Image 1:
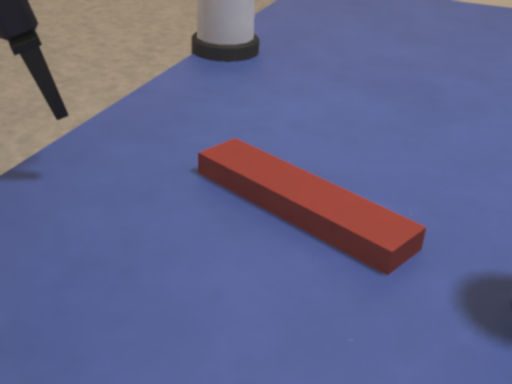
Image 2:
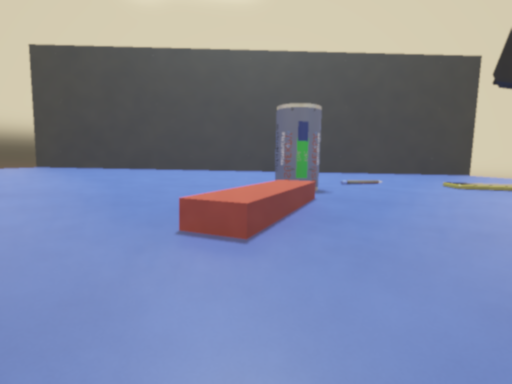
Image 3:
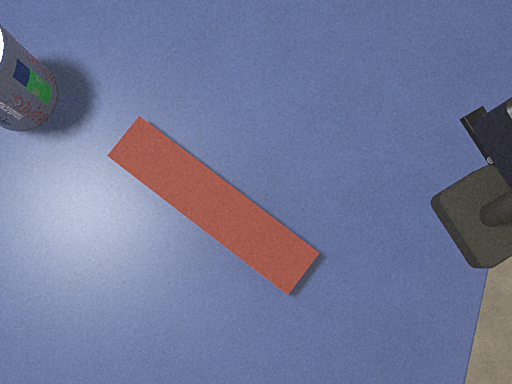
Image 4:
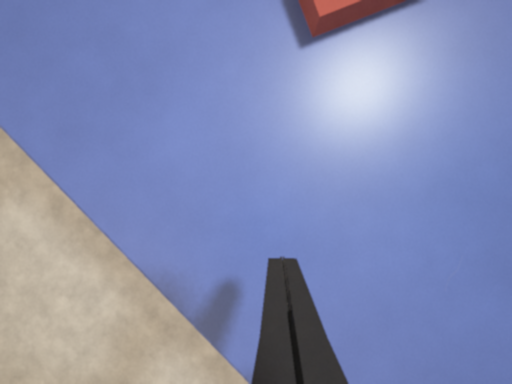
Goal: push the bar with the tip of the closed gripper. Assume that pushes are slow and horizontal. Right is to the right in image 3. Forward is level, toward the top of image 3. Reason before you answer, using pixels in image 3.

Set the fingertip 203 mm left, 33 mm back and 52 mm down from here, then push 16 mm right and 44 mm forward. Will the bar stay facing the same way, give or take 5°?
Center of mass: [212, 205]
Path: [196, 248] to [214, 197]
Looking along the push, its line passes 1 mm left of the center of mass.
That leaves almost no lever to turn it.
Answer: Yes.
